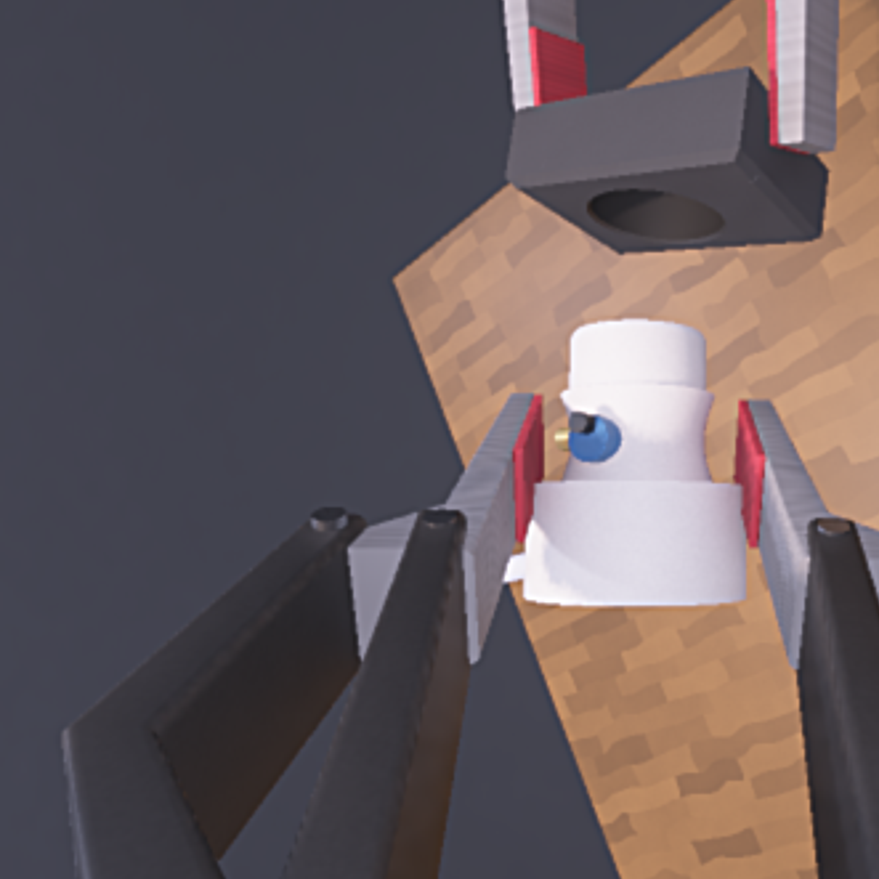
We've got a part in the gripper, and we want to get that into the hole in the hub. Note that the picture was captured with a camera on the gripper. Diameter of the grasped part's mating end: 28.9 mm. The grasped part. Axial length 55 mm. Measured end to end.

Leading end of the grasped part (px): (639, 336)
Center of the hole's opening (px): (656, 218)
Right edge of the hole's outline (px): (722, 228)
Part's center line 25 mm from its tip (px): (637, 452)
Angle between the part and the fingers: 62 degrees
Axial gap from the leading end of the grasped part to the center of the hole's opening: 27.2 mm
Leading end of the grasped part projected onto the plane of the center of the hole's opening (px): (655, 214)

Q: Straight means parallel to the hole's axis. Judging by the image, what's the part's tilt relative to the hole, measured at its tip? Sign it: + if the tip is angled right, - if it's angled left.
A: -7°

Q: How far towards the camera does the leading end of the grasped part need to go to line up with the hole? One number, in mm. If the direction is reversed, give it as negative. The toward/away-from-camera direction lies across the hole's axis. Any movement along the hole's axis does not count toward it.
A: -2.5

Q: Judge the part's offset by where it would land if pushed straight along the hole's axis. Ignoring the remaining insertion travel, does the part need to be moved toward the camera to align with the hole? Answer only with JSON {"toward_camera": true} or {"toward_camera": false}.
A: {"toward_camera": false}
